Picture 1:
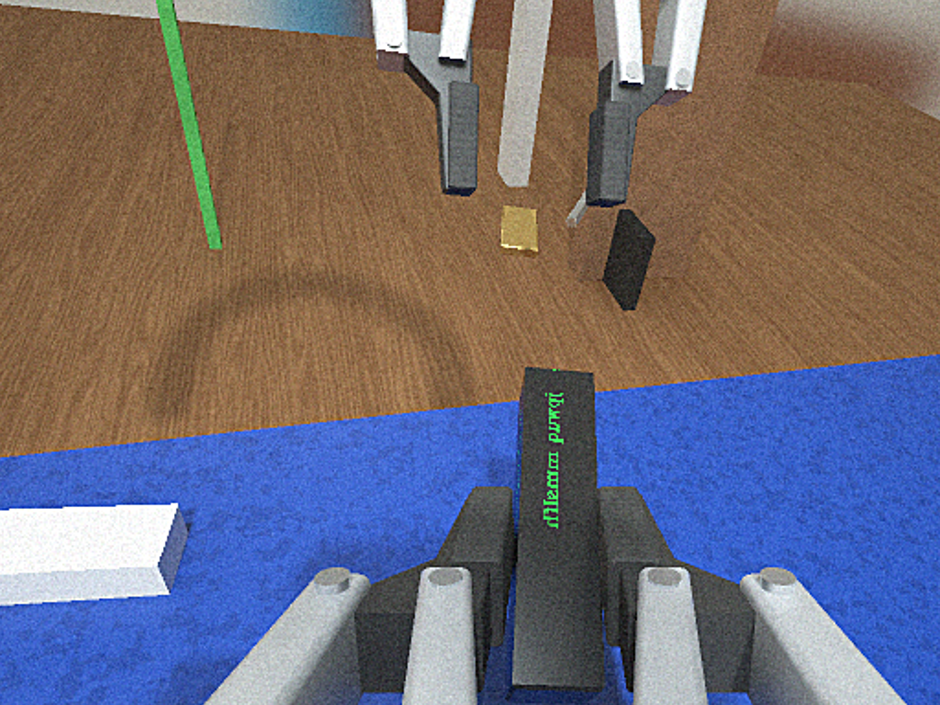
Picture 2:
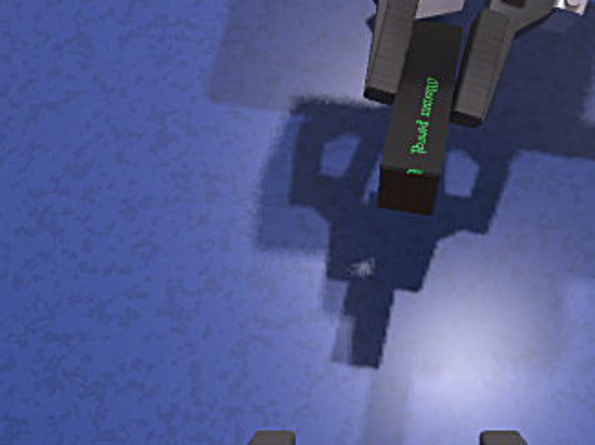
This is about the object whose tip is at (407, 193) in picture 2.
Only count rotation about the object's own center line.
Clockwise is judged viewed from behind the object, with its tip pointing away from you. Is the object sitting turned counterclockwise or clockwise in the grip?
Clockwise

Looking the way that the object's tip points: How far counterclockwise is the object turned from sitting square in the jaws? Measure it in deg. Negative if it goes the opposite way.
-8

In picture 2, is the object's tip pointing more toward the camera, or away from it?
Toward
